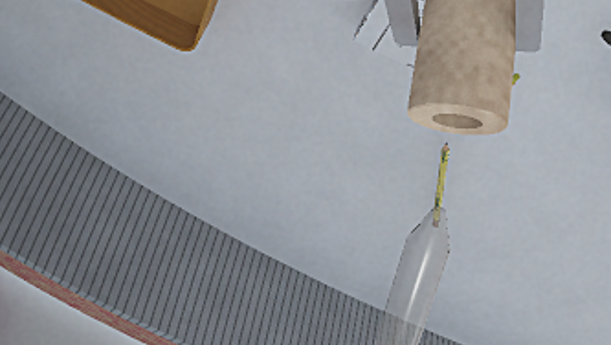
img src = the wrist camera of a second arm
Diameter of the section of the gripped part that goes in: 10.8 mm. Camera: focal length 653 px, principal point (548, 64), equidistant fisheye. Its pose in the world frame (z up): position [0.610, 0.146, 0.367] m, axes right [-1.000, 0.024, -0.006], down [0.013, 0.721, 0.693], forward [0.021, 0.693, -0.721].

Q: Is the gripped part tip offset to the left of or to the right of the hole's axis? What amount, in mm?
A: Left, 1.6 mm
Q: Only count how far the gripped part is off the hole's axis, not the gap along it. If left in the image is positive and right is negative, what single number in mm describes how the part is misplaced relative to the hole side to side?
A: +1.6 mm
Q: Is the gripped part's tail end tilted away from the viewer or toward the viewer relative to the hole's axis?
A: Away
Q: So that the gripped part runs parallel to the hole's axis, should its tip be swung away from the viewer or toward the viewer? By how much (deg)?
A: Away, 33 degrees
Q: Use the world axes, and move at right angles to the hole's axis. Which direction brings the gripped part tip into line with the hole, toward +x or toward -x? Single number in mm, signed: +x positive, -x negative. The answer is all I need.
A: -2.3
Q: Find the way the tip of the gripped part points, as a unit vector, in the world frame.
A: [-0.35, -0.77, -0.53]
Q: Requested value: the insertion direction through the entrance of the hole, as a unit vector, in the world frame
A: [-0.08, -0.41, -0.91]
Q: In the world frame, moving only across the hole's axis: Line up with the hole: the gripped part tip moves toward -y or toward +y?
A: -y
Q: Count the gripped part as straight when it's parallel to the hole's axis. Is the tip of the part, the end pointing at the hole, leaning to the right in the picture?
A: Yes
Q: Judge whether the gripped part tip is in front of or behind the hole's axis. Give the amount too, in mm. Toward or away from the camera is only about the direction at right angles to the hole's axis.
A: Behind, 4.1 mm
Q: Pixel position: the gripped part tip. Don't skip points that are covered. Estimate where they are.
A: (440, 208)
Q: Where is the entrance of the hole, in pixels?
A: (457, 121)
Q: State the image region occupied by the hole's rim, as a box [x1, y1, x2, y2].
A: [431, 113, 482, 128]
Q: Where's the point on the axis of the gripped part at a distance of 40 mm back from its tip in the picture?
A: (397, 340)
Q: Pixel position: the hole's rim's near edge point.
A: (458, 114)
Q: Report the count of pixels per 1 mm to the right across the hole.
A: 4.3
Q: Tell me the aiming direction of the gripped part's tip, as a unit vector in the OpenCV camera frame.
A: [0.34, -0.93, -0.16]
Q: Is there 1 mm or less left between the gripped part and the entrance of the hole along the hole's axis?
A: No
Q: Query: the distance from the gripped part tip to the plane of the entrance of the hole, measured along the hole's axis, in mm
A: 20.4 mm
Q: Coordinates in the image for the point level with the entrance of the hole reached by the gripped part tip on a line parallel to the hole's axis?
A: (450, 125)
